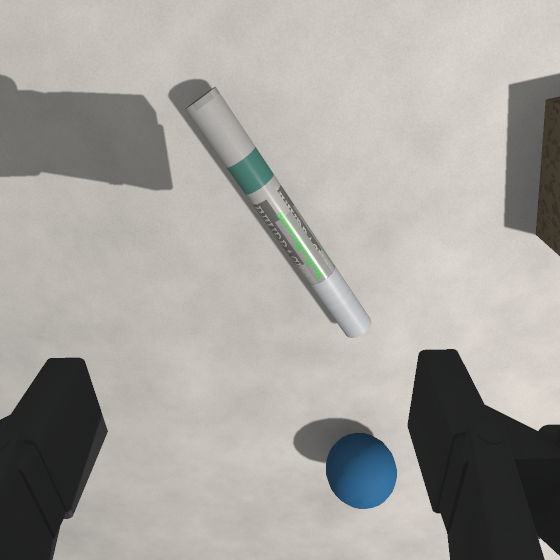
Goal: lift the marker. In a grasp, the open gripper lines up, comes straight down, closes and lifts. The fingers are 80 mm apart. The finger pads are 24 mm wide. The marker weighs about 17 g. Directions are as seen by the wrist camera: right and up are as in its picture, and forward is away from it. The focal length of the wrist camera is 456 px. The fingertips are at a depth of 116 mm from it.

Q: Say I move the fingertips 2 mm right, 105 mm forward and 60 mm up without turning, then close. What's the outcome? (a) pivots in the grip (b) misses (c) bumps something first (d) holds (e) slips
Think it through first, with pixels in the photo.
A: Open fingertips: (189, 219) and (354, 214)
Their height above the table: 4 mm
Way in: clear.
The fingers overlap it by 12 mm from their tips.
Width at the pads: 30 mm
Once gripped, the pads press on it head-on.
Weight: about 17 g
Center of mass: (290, 228), 5 mm horizontally from the middle of where it's gripped
The pads can hold that.
Answer: d

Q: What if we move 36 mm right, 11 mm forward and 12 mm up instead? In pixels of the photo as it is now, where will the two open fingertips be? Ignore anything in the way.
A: (242, 344) and (531, 337)

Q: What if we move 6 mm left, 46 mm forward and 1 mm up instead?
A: (133, 361) and (357, 356)

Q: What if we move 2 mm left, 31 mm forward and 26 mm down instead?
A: (129, 452) and (377, 448)

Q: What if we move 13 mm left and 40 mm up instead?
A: (47, 242) and (360, 233)

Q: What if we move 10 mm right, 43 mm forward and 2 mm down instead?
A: (174, 371) and (403, 366)

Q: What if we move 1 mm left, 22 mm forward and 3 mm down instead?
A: (124, 387) and (388, 382)
